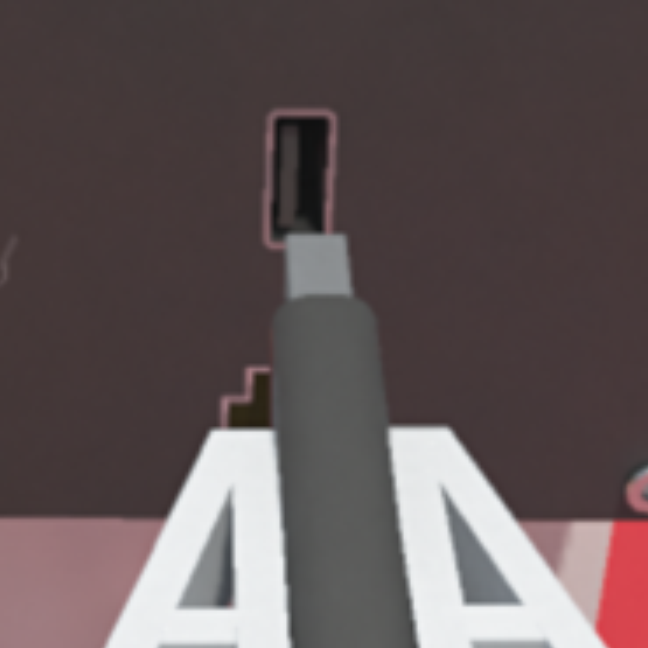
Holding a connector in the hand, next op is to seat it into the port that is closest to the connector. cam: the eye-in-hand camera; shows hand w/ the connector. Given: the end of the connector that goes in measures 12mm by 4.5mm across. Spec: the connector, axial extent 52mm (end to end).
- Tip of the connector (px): (313, 300)
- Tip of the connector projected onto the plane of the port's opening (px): (300, 154)
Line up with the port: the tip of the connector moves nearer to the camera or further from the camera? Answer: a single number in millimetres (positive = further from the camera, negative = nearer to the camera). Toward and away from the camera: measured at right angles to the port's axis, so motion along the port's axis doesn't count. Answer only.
2.5
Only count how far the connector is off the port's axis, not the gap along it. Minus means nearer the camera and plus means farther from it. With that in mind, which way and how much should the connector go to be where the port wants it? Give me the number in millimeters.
+2.5 mm
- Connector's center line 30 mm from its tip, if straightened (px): (334, 546)
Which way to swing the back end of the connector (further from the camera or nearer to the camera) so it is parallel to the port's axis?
Nearer
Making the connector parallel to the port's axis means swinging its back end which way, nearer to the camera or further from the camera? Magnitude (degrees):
Nearer, 2 degrees
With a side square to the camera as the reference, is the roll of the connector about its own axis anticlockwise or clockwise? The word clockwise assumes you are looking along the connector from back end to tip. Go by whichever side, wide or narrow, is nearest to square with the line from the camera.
Clockwise
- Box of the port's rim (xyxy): [269, 115, 331, 244]
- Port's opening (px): (299, 181)
